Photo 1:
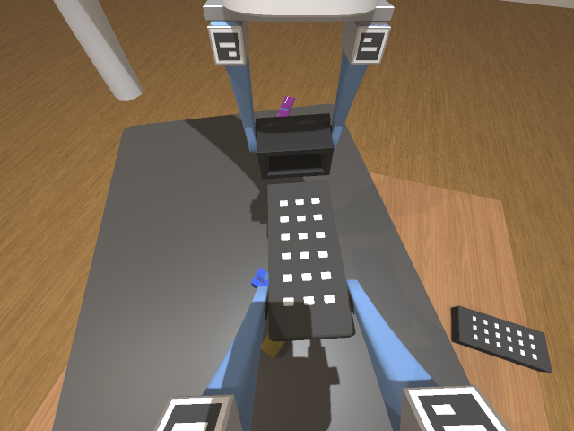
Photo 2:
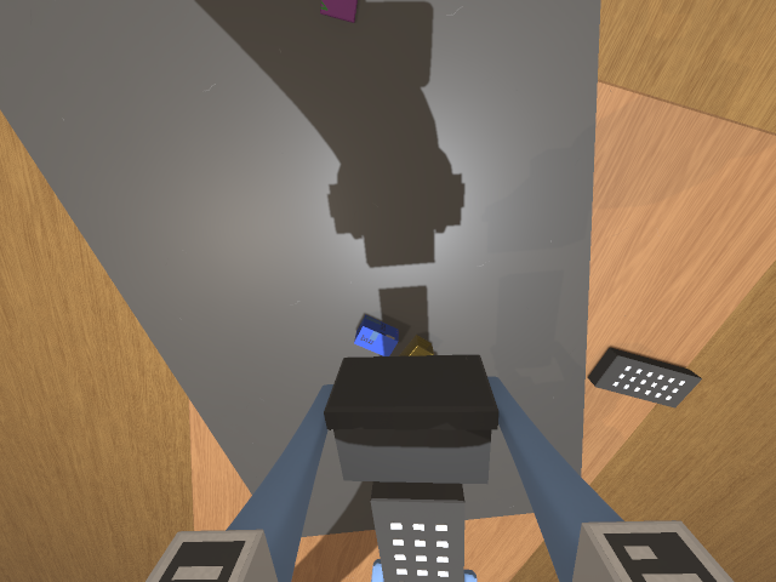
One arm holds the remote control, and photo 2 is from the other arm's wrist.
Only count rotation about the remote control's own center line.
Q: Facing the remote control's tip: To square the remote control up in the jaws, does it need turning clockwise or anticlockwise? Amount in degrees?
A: 3° clockwise

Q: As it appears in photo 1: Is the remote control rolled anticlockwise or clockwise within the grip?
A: Clockwise

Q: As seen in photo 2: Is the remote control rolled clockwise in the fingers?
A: No
